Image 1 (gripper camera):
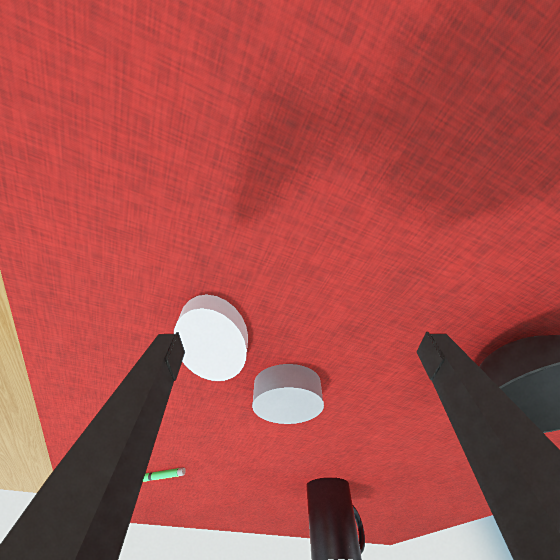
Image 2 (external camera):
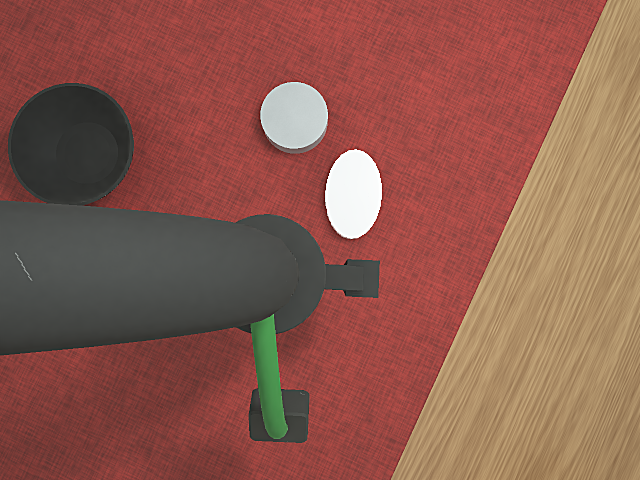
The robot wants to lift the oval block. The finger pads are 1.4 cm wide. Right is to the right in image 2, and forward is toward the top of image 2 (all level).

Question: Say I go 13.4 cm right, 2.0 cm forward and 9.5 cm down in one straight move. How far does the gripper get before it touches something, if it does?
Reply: About 13.4 cm
